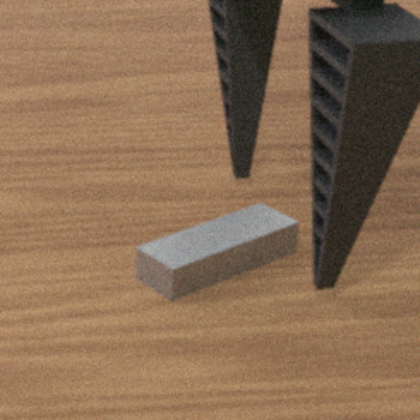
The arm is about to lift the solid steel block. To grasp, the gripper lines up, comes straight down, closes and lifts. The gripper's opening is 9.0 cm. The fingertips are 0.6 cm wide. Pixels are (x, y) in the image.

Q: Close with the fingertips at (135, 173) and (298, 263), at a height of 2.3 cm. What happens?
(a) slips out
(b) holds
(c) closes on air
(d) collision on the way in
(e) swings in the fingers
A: c
